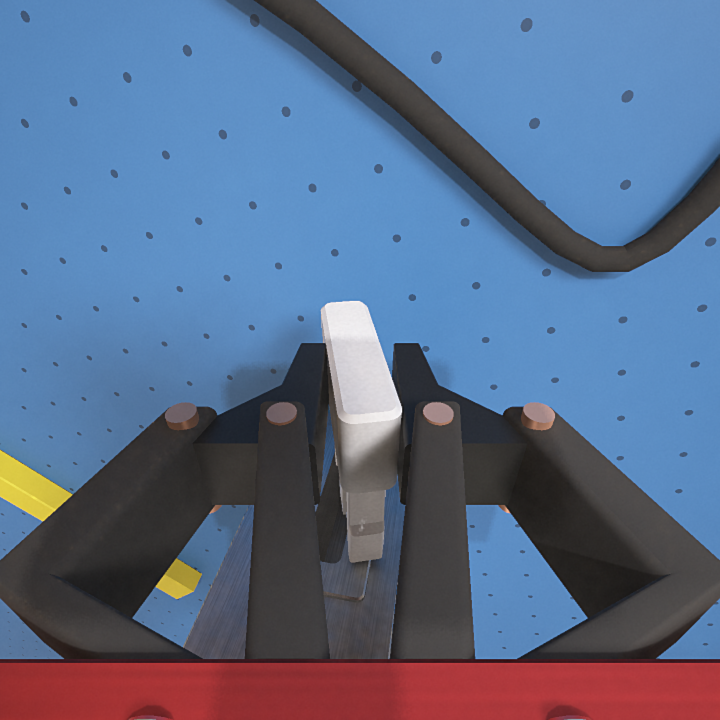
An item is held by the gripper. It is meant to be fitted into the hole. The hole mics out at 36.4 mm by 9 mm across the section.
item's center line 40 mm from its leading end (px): [355, 377]
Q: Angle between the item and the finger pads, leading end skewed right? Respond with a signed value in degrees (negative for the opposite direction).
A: 0.0
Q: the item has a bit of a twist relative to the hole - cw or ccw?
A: ccw
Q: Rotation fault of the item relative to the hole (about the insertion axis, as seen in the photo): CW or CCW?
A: CCW
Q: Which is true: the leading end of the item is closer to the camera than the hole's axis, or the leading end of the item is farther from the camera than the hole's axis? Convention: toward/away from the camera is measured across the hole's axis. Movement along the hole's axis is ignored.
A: closer
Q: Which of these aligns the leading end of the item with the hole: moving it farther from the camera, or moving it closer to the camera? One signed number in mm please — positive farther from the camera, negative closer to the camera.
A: 2.9
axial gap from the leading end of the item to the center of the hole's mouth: 1.0 mm
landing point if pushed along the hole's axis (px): [356, 504]
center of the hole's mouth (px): [338, 495]
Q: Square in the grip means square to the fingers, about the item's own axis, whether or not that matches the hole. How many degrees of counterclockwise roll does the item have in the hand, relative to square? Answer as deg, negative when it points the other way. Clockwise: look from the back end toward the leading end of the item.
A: 8.7
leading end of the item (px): [356, 502]
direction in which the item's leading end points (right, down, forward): [0.00, 0.81, 0.59]
